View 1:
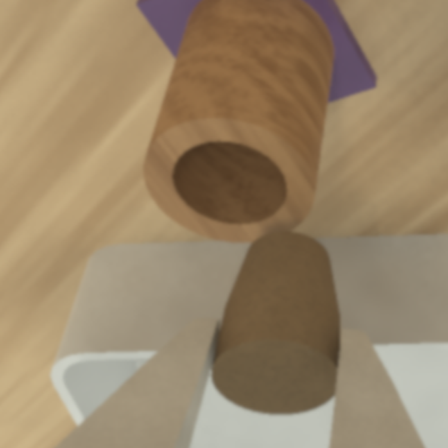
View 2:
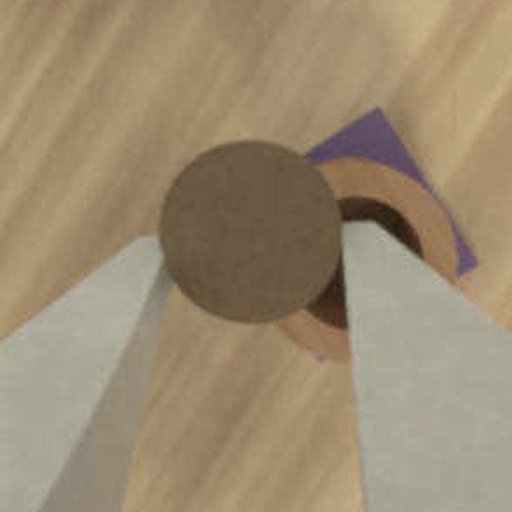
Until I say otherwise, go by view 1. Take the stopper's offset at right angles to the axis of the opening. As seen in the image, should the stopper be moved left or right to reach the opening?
Left
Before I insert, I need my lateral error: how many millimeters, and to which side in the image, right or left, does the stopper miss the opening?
12 mm, right
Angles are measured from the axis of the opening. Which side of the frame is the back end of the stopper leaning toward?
Right
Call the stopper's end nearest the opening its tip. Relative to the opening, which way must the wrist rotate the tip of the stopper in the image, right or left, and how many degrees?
Right, 2 degrees
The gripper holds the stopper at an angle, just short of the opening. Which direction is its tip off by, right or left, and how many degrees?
Left, 2 degrees
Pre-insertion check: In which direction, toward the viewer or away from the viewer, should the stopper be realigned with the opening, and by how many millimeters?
Toward the viewer, 7 mm
